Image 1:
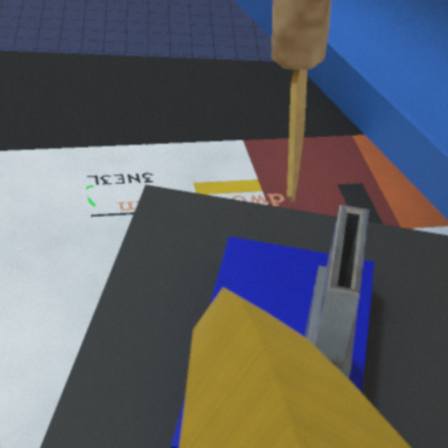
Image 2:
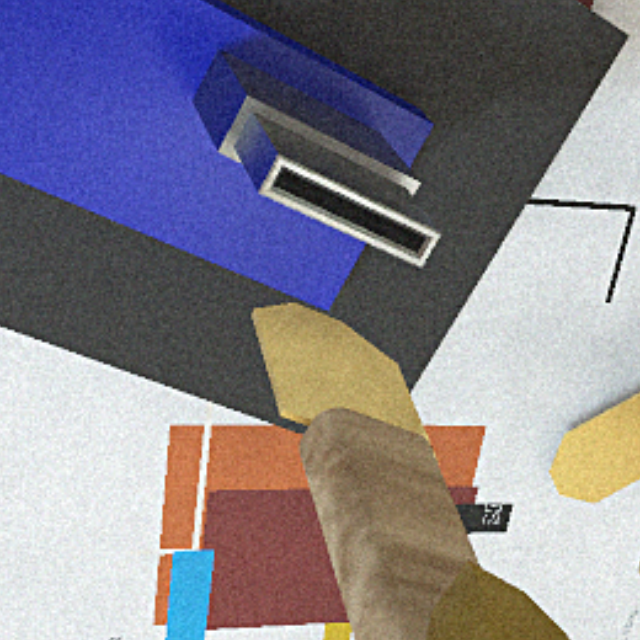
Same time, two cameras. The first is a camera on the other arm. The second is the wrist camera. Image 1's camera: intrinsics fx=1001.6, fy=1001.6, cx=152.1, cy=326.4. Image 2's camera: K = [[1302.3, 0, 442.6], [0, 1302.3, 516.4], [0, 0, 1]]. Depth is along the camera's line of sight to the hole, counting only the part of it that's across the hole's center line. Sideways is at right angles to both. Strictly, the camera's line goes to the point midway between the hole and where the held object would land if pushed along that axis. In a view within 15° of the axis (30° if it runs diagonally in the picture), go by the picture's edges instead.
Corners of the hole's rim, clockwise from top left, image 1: (347, 209), (360, 212), (351, 286), (337, 284)
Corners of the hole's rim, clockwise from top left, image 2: (284, 171), (427, 239), (418, 255), (275, 187)
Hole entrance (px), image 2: (353, 214)
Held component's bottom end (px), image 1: (294, 191)
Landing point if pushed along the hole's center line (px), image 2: (301, 284)
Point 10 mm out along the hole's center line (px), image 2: (369, 238)
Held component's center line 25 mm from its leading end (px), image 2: (348, 401)
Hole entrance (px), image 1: (349, 246)
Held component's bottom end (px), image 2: (317, 313)

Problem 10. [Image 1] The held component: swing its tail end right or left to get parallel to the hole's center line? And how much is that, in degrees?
6° right

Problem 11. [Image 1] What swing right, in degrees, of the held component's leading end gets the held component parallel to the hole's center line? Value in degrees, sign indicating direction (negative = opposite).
-6

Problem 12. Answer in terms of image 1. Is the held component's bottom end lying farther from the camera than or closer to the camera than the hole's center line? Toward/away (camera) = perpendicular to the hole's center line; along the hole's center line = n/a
Farther

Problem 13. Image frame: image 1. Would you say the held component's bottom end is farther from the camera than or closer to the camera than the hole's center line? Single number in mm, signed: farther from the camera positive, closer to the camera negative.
1.9
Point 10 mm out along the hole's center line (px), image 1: (357, 212)
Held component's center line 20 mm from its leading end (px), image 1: (298, 114)
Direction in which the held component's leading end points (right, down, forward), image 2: [-0.26, -0.65, 0.72]
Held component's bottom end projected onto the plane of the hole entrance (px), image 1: (288, 230)
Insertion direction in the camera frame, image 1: [-0.04, 0.73, 0.69]

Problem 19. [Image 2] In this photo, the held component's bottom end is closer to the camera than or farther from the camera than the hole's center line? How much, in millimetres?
6.1 mm farther

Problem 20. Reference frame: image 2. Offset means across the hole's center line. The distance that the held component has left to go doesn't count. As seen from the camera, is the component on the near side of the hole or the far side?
far
